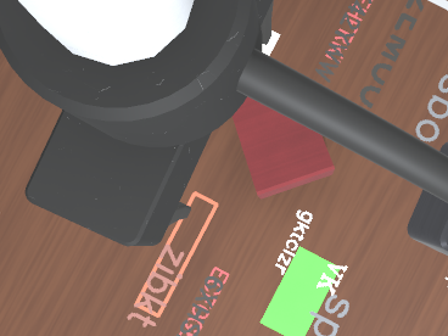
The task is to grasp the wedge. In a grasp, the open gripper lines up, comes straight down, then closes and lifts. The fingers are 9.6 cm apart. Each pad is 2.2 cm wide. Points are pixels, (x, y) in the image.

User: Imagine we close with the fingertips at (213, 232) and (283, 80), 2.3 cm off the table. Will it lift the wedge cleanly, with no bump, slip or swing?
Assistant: No
